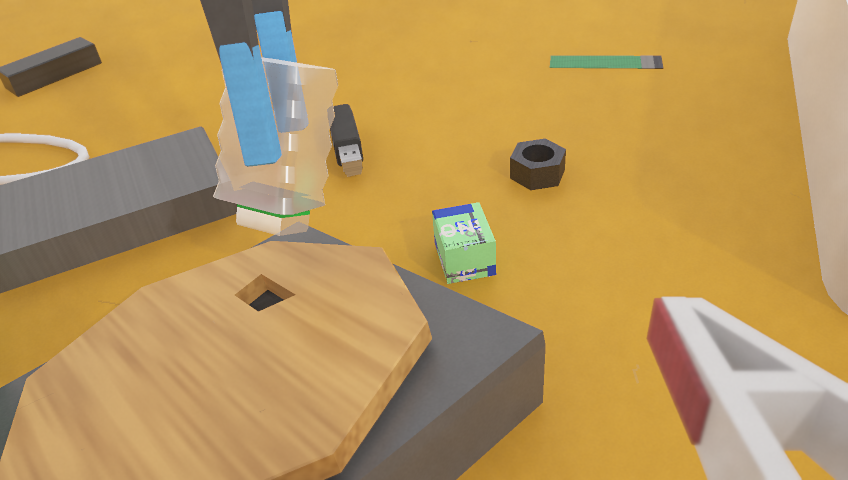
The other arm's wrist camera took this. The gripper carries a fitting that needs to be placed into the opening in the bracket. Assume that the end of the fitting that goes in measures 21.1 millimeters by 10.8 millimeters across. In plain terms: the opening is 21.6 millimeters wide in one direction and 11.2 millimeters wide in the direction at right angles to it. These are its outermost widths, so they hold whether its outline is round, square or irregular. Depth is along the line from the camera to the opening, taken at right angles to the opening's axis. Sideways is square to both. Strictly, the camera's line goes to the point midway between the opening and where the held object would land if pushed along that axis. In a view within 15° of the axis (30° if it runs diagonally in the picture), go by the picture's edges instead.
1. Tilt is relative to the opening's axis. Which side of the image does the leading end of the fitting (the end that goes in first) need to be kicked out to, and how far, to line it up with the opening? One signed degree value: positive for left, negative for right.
-25.2°

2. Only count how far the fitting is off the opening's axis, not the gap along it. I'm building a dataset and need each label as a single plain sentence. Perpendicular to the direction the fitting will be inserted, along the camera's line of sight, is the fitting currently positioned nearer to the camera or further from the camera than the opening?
It is positioned further from the camera.

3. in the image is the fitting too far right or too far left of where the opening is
too far right

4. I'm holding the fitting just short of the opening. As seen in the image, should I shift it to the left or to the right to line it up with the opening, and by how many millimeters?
To the left, 9 mm

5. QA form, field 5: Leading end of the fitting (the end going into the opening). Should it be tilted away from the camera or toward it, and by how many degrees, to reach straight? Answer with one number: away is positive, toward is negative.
6.3°
